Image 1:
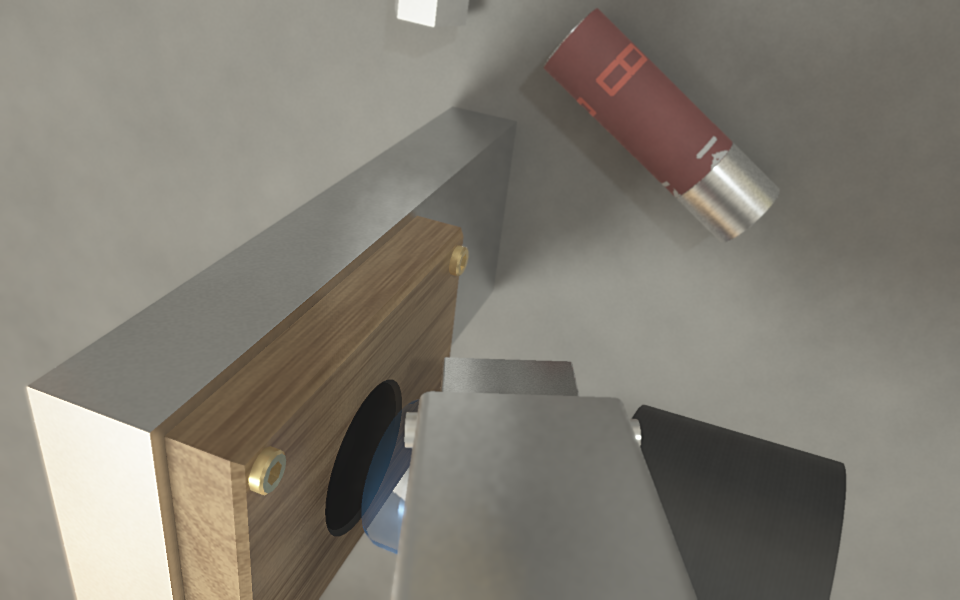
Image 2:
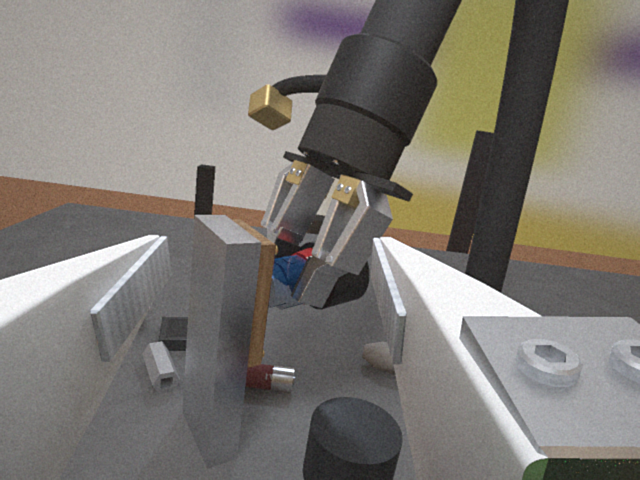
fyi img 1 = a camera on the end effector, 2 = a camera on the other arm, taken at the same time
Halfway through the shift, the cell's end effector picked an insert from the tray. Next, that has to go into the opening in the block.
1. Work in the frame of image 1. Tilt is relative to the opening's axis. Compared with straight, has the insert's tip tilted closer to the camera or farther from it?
Farther from the camera.
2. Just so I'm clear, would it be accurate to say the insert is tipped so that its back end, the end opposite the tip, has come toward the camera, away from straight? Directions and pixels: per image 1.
Yes
